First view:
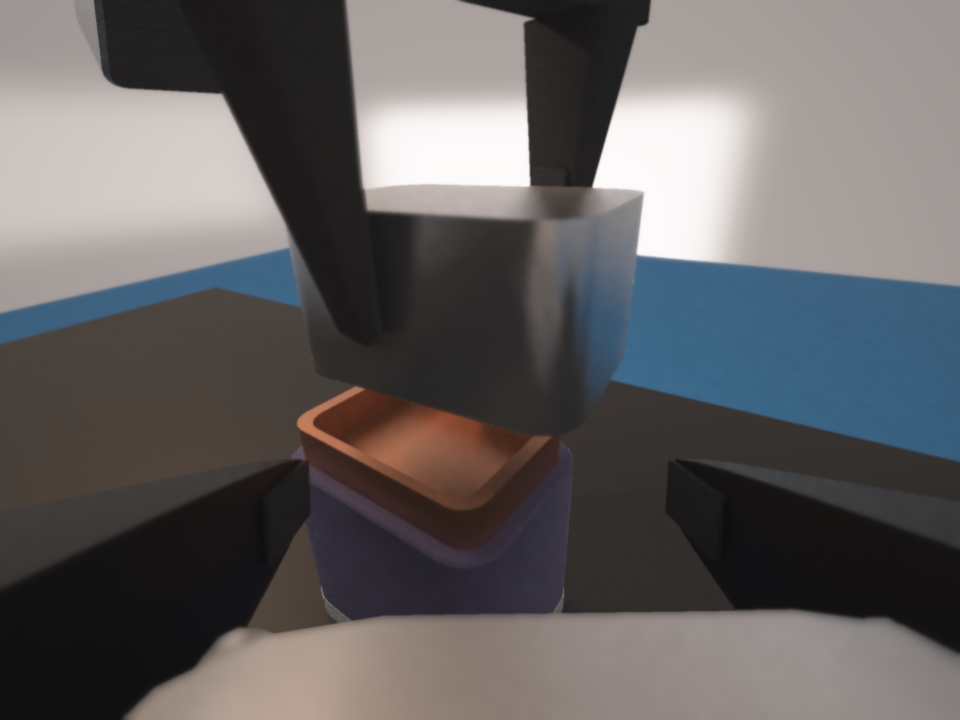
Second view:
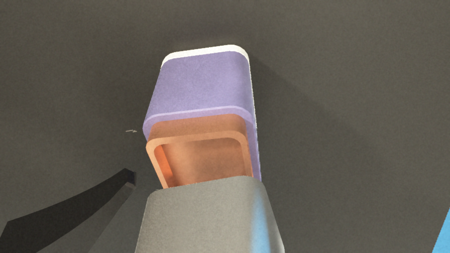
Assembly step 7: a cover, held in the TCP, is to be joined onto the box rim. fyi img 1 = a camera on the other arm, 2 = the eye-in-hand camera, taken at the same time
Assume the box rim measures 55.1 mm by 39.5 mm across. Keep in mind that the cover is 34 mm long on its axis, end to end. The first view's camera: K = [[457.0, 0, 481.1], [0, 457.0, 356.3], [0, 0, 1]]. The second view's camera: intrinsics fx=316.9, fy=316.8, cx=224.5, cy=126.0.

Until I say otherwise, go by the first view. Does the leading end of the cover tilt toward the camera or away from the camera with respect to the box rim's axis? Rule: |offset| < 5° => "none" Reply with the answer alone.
none

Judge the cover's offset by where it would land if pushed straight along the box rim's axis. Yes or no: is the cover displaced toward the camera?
Yes

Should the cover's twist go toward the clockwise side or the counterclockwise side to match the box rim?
clockwise

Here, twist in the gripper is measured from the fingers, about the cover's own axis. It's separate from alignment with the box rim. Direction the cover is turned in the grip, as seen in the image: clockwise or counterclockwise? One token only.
counterclockwise

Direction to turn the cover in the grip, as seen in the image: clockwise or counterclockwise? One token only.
clockwise
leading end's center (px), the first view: (471, 356)
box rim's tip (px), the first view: (427, 419)
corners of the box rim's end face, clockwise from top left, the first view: (286, 422), (403, 361), (570, 417), (470, 519)
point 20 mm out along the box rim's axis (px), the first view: (421, 342)
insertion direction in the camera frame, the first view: [0.02, 0.90, 0.43]
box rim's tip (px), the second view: (206, 181)
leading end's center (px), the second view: (221, 227)
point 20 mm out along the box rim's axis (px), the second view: (203, 222)
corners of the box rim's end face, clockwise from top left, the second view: (141, 139), (244, 128), (257, 214), (177, 220)
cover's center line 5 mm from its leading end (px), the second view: (221, 238)
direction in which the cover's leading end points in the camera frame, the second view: [0.01, -0.65, 0.76]
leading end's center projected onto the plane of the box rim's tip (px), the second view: (222, 193)
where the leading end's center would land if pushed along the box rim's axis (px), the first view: (473, 421)
